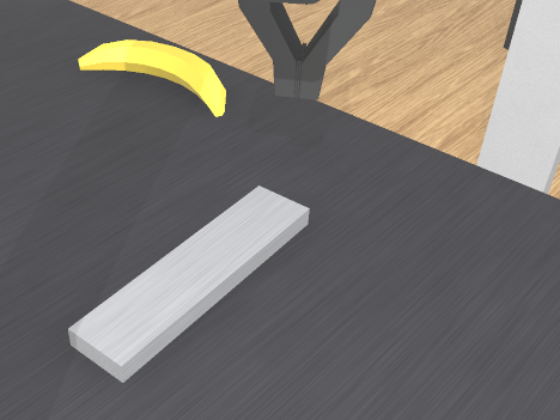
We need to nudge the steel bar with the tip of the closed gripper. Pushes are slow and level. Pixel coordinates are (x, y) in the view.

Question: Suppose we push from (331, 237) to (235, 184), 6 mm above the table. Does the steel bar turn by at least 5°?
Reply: Yes.
